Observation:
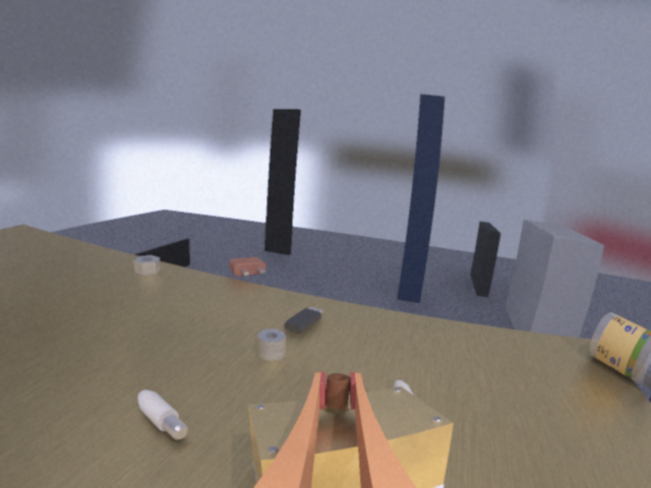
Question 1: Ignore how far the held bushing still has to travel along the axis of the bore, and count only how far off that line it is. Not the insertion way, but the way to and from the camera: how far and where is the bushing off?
3.2 mm too close to the camera
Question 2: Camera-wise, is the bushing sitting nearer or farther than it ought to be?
nearer
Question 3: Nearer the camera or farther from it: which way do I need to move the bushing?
Farther from it.
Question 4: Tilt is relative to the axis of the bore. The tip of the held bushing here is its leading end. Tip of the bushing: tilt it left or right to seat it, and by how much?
Right by 5°
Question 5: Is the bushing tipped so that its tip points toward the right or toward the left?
Its tip points toward the left.
